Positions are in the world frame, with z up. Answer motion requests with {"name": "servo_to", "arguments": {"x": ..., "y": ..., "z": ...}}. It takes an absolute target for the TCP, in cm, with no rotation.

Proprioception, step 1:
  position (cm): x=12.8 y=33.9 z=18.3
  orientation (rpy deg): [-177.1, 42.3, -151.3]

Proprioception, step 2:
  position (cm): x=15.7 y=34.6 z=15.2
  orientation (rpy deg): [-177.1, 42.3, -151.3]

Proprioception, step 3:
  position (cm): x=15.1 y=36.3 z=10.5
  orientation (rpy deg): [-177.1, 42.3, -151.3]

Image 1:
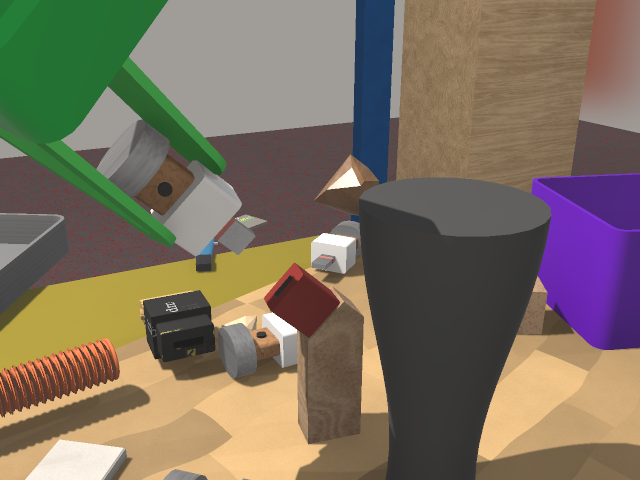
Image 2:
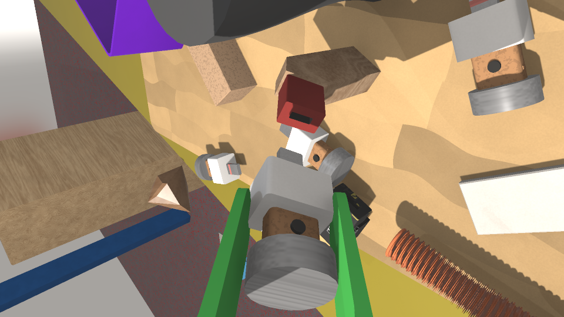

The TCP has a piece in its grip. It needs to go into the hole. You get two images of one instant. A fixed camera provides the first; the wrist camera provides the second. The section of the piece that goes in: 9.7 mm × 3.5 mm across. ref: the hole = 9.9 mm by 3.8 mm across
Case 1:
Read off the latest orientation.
[-177.1, 42.3, -151.3]
